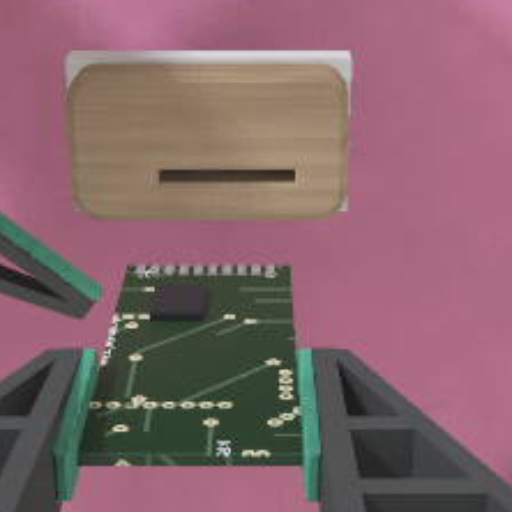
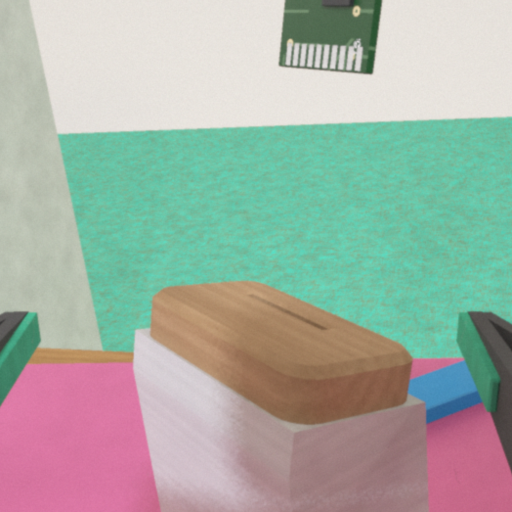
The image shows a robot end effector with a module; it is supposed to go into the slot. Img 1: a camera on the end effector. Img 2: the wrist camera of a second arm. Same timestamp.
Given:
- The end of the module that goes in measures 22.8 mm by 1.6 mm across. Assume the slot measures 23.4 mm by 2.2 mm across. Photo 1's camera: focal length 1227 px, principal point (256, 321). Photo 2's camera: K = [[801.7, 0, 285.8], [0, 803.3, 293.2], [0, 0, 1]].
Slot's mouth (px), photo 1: (226, 177)
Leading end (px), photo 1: (208, 270)
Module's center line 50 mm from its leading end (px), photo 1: (191, 443)
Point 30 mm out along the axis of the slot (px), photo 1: (222, 235)
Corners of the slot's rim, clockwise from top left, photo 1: (158, 170), (294, 170), (294, 183), (158, 183)
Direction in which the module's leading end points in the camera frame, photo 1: [0.00, -0.40, 0.92]
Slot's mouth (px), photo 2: (286, 308)
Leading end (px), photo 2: (322, 70)
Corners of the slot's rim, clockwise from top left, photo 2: (244, 292), (254, 291), (332, 327), (322, 328)
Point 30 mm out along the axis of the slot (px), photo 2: (304, 140)
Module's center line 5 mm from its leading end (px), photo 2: (326, 39)
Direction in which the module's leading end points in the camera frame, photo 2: [-0.10, 0.96, 0.25]
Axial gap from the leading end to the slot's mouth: 41.8 mm
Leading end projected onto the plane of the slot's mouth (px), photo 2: (295, 310)
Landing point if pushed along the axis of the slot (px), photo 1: (217, 182)

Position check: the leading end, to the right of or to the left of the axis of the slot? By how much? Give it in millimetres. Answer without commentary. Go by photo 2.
Right, 1.8 mm

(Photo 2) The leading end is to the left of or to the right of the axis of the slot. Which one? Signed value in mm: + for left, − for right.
-1.8

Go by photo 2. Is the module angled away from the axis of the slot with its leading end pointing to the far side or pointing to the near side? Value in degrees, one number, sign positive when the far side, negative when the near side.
0

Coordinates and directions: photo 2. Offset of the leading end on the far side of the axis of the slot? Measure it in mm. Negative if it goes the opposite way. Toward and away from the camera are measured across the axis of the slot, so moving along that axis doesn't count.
-0.6

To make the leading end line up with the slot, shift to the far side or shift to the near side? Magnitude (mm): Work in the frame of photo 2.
Far side, 0.6 mm

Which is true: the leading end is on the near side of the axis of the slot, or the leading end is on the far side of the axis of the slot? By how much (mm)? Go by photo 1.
Far side, 1.2 mm

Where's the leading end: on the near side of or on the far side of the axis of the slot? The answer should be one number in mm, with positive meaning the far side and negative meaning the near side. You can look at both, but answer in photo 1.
1.2
